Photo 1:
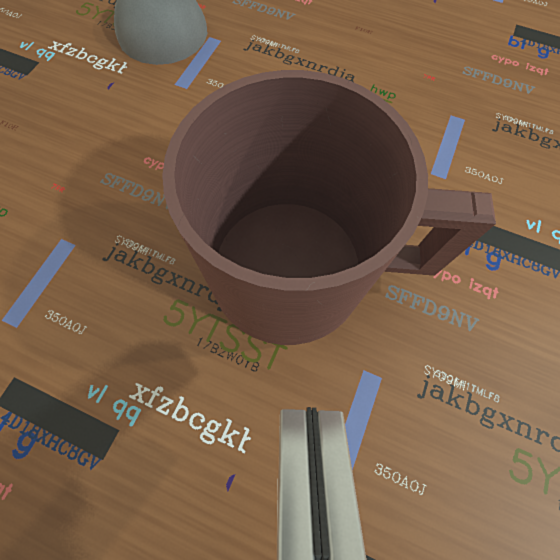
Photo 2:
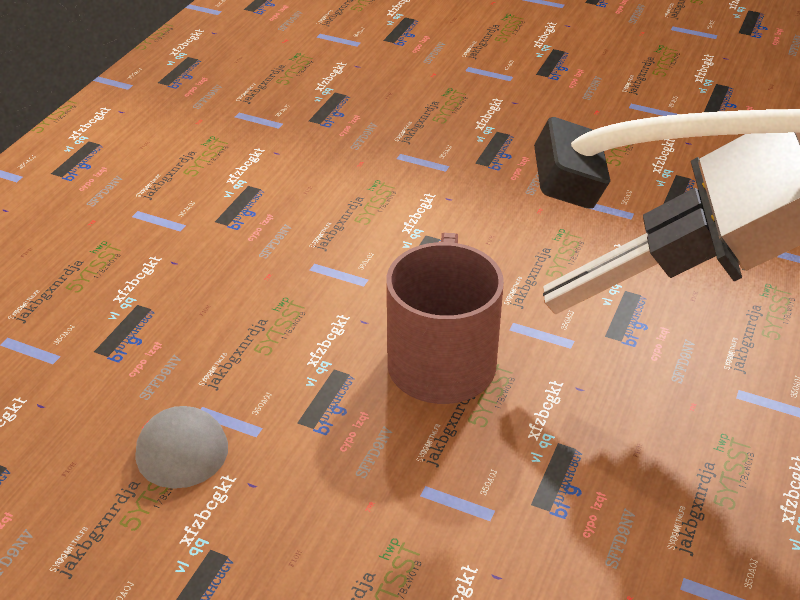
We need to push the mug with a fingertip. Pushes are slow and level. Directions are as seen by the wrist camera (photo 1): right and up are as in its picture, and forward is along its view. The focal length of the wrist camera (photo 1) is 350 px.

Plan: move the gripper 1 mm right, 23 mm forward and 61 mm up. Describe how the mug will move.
It slides along with almost no turn.
